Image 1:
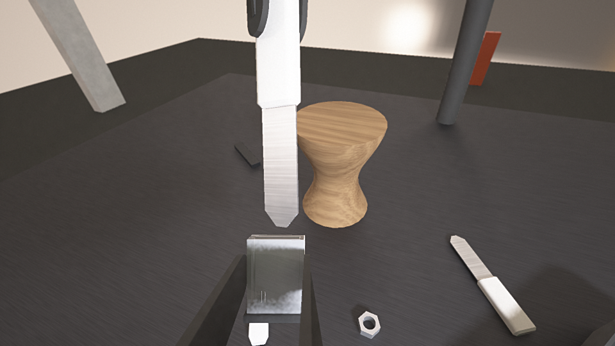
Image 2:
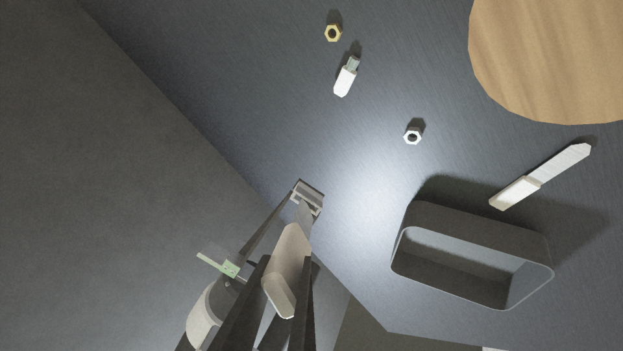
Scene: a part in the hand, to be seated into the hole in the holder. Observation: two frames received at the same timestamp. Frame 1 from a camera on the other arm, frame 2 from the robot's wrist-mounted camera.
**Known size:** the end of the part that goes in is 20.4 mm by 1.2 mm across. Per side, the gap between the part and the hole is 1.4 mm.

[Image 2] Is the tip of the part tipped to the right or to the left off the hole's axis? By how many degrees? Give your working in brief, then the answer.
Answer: Tip at (308, 206)
50 mm back along its center line: (300, 230)
If it were straight, that would be at (303, 229)
The difference has a component of 2.7 px to the left
At about 1.49 px/mm, that's 2.7 / 1.49 = 1.8 mm
Its back end leans asin(1.8 / 50) = 2° that way, so its tip points to the right
So: right, 2°
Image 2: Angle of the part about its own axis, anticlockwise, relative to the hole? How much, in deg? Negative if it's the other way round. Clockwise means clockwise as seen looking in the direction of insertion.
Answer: -29
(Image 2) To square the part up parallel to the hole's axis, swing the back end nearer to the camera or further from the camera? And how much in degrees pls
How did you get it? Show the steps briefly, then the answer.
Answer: Tip at (308, 206)
50 mm back along its center line: (300, 230)
If it were straight, that would be at (303, 229)
The difference has a component of 1.3 px further from the camera
At about 1.39 px/mm, that's 1.3 / 1.39 = 0.9 mm
Its back end leans asin(0.9 / 50) = 1° that way, so its tip points nearer to the camera
So: nearer, 1°
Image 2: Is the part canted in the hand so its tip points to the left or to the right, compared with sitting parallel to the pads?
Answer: right
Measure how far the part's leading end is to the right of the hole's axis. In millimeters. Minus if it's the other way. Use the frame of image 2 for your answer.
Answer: 2.3
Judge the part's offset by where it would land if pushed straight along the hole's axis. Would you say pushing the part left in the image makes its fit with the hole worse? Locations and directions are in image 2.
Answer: No
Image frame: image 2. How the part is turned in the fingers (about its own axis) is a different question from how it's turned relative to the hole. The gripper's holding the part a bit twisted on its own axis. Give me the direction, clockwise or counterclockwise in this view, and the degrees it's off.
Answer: Counterclockwise, 28°
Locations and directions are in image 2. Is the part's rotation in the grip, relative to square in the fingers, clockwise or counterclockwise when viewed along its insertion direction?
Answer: Counterclockwise
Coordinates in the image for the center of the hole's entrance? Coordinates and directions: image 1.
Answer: (277, 237)
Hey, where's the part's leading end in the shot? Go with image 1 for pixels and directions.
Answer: (281, 226)
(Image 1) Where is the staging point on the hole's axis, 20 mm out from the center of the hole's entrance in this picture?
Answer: (277, 198)
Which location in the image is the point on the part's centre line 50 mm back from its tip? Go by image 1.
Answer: (279, 129)
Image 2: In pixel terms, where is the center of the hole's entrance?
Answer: (306, 203)
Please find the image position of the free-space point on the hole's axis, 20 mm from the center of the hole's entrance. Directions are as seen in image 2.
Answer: (304, 211)
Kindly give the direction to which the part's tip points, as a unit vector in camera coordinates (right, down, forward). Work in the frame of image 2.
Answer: [0.06, -0.23, 0.97]
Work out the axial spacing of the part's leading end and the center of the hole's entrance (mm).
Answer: 5.3 mm
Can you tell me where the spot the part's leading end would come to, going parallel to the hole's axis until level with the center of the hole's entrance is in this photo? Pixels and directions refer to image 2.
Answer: (308, 204)
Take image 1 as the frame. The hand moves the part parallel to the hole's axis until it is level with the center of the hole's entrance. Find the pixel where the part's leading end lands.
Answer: (281, 236)
